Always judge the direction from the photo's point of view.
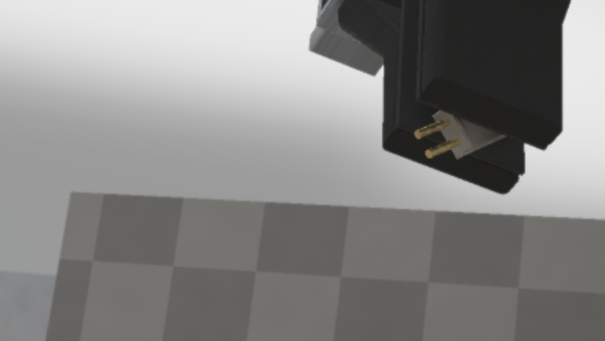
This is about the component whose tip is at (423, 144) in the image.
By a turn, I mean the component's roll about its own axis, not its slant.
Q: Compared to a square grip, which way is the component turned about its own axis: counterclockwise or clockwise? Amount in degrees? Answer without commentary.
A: 12 deg clockwise
